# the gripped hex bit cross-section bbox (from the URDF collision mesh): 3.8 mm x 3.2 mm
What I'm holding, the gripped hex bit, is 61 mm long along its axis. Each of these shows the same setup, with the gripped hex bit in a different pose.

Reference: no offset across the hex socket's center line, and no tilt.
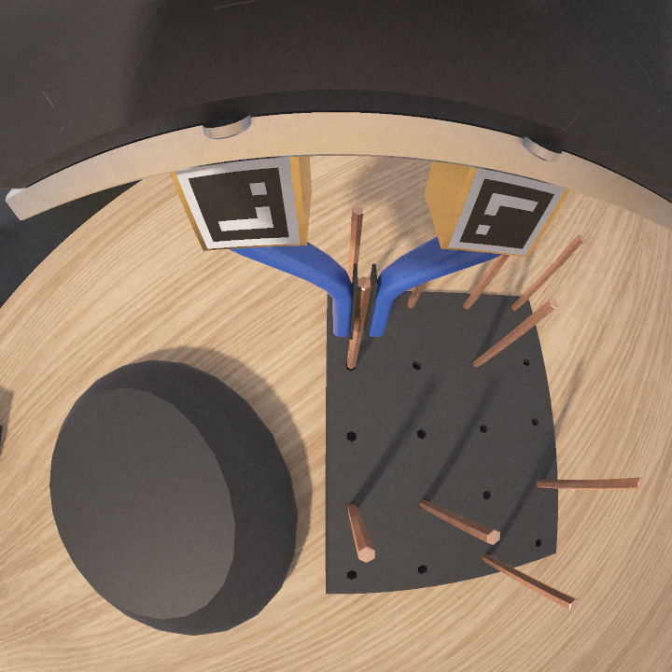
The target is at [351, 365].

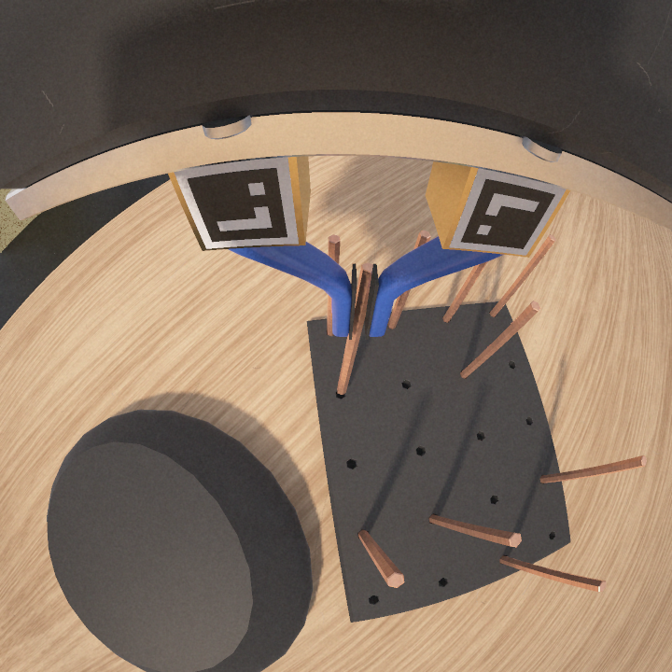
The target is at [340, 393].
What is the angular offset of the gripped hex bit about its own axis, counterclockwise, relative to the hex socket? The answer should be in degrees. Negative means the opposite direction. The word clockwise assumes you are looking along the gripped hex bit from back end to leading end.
-2.0
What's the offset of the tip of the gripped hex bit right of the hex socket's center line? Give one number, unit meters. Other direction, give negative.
0.0001
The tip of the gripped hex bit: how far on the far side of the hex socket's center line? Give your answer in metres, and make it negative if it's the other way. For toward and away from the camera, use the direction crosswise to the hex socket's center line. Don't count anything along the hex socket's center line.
-0.0002
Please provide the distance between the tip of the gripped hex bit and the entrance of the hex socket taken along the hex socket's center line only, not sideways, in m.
0.0044

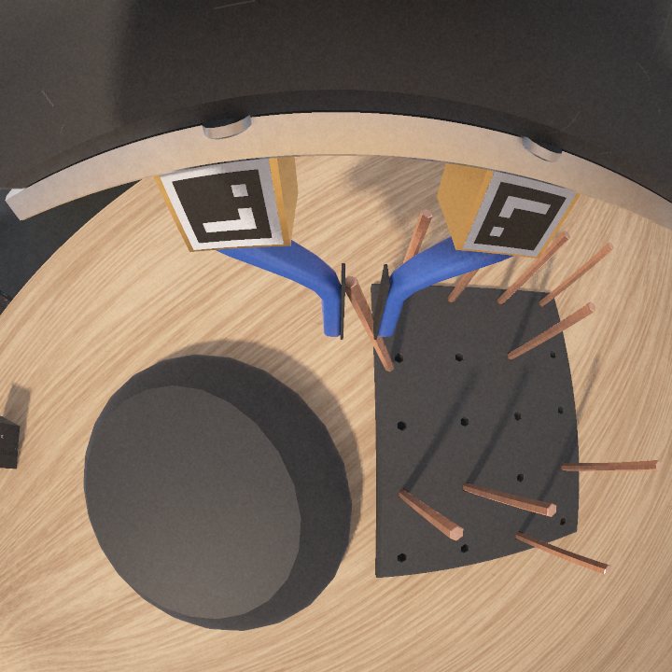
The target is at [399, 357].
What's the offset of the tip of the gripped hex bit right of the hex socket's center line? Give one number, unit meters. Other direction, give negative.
-0.0053
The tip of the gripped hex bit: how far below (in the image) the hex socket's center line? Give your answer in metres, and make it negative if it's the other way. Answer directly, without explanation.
0.0055
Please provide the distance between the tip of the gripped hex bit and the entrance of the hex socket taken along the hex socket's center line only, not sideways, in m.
0.0054

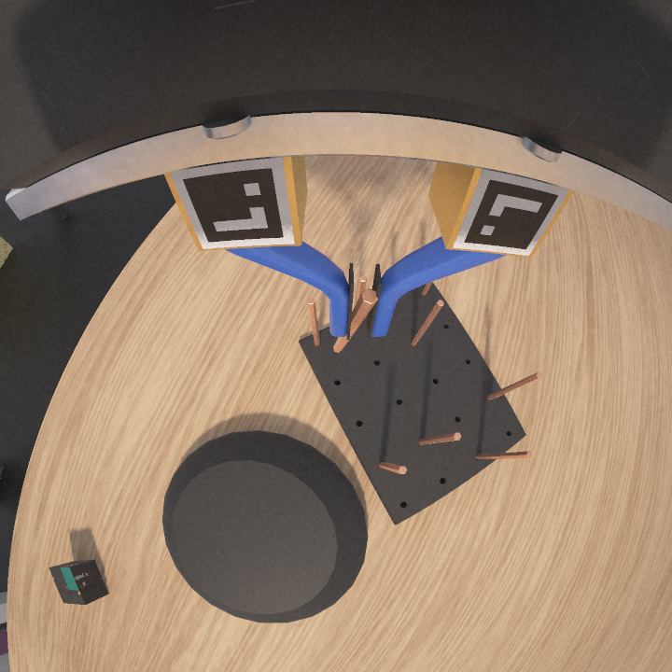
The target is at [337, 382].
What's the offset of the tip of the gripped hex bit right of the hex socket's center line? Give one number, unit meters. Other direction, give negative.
-0.0007
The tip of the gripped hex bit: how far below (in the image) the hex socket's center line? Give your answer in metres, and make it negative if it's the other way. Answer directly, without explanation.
0.0011
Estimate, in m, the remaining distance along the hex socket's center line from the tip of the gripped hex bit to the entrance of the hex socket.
Hard to tell from nearly end-on: about 0.0620 to 0.0820 m. A side view would help.

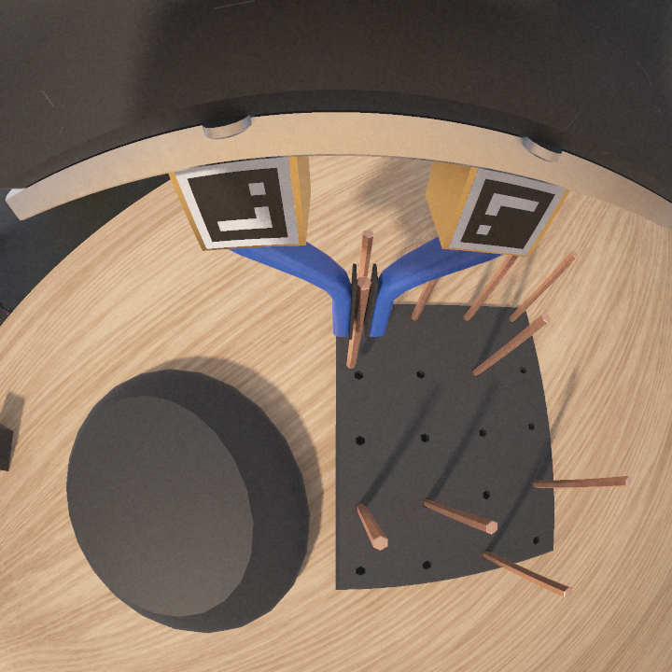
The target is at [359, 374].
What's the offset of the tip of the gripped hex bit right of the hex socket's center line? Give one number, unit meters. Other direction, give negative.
-0.0041
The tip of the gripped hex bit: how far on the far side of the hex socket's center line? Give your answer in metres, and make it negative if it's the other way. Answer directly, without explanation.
0.0003
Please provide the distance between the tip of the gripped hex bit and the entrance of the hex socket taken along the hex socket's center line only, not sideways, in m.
0.0106

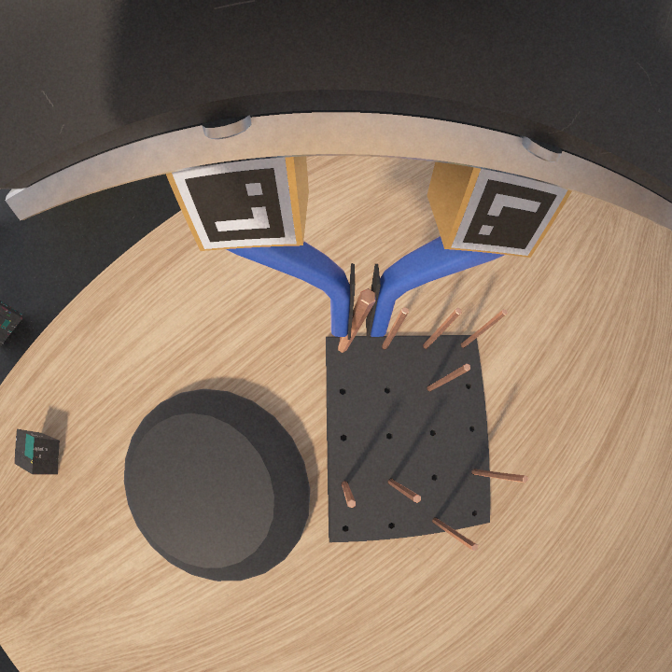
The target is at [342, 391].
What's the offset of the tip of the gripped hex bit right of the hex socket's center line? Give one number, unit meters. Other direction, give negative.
-0.0029
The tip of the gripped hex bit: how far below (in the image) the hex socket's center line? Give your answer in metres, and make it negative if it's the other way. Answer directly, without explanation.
-0.0072
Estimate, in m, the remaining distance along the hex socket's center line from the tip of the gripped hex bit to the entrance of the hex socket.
Hard to tell from nearly end-on: about 0.0640 to 0.0830 m. A side view would help.

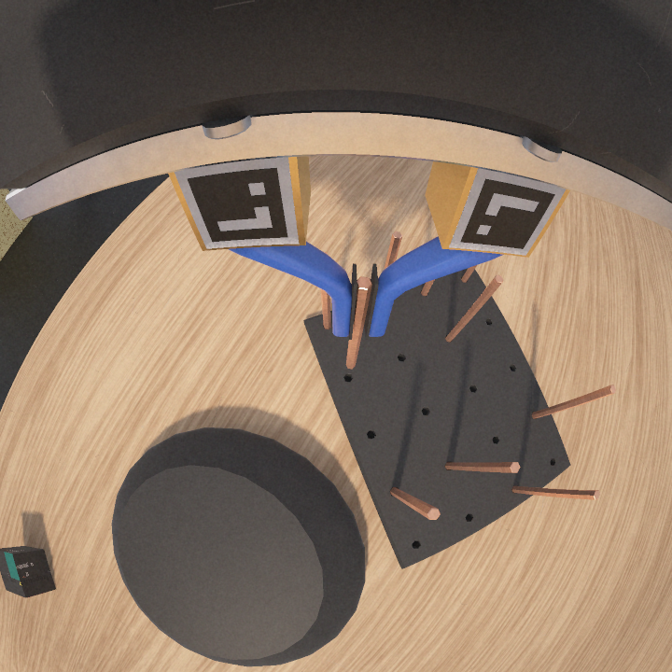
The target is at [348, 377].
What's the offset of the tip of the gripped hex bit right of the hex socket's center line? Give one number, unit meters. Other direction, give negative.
0.0001
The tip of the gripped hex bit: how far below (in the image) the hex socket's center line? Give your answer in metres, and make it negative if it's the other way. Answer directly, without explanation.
0.0000
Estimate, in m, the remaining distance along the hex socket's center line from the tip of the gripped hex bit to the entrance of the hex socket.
Hard to tell from nearly end-on: about 0.0180 to 0.0330 m. A side view would help.

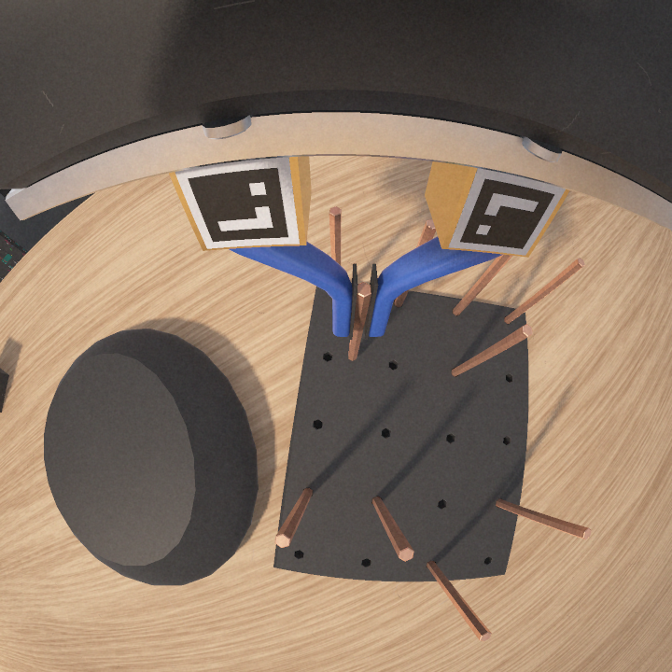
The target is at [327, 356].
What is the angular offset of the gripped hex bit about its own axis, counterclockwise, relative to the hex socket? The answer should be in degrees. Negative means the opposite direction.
7.9
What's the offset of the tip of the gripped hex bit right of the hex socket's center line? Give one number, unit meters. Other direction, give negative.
0.0101
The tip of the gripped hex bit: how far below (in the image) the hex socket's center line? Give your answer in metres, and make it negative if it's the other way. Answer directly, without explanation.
0.0010
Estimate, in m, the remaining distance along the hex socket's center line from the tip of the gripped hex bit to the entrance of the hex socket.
Hard to tell from nearly end-on: about 0.0020 to 0.0150 m. A side view would help.
